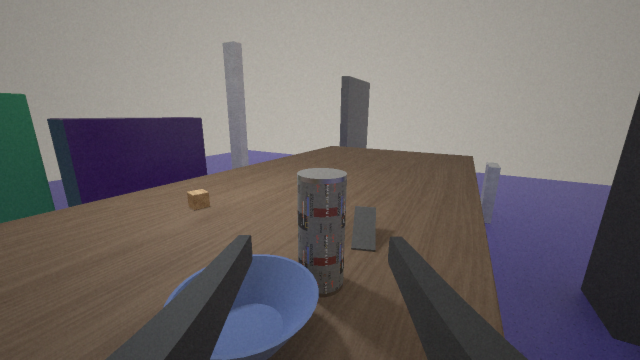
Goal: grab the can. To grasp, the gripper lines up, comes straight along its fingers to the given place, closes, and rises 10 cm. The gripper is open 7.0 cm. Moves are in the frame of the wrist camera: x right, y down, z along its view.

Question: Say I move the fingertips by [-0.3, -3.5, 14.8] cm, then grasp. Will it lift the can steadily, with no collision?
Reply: Yes

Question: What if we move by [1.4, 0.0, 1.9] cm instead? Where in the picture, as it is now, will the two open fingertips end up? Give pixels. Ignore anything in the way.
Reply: [284, 238] and [403, 239]

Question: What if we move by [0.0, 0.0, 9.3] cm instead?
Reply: [279, 219] and [360, 220]

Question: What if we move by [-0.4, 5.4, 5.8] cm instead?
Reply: [267, 299] and [363, 301]

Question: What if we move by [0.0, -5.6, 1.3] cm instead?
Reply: [258, 141] and [382, 142]
